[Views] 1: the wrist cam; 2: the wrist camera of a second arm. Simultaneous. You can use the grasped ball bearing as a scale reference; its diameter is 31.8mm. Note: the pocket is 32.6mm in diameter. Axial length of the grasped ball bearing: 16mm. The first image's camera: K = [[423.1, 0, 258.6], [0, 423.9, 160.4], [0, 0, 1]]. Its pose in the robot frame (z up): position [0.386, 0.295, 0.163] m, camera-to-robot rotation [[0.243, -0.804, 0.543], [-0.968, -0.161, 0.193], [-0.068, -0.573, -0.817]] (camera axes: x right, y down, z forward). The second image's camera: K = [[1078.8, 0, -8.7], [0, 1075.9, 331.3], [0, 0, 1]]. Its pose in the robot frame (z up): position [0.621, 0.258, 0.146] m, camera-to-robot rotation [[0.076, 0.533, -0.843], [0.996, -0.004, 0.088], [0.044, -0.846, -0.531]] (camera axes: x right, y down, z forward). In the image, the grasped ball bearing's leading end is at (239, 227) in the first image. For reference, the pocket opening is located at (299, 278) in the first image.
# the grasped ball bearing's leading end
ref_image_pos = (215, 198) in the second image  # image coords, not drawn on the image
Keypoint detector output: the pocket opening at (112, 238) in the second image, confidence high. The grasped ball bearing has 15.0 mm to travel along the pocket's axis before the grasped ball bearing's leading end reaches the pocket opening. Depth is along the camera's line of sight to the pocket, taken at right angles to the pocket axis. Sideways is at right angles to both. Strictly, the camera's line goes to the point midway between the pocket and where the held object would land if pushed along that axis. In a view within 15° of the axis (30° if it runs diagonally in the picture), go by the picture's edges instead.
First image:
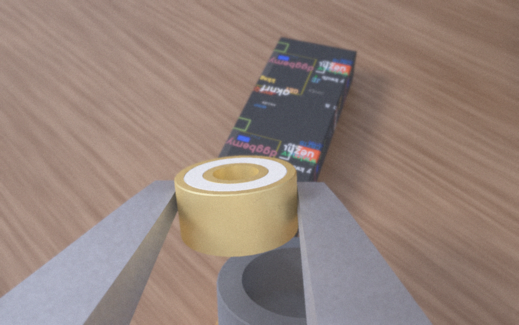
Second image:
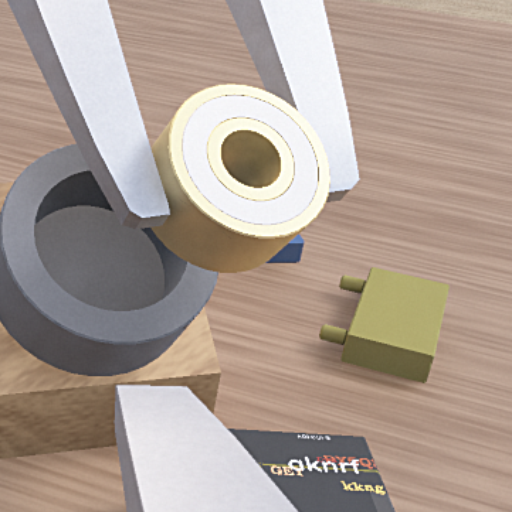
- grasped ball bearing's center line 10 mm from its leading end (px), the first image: (237, 192)
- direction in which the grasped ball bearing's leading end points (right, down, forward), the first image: [0.06, 0.96, 0.29]
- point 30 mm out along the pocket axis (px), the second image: (157, 161)
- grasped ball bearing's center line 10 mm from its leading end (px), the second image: (237, 173)
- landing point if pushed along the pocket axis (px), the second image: (189, 234)
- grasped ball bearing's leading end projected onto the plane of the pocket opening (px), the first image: (240, 273)
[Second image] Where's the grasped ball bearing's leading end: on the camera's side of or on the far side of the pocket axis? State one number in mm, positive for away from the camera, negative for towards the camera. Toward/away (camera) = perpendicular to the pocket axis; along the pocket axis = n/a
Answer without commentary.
10.9
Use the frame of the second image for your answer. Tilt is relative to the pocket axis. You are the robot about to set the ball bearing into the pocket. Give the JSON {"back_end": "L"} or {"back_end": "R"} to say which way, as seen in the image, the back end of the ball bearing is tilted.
{"back_end": "R"}
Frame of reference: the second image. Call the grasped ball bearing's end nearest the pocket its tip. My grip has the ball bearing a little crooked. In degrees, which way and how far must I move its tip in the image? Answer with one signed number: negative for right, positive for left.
-4°
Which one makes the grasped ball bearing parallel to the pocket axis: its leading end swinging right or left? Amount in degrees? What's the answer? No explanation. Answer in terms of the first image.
3° left
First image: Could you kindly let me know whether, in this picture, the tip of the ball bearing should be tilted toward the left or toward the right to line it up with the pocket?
The tip should be tilted toward the left.
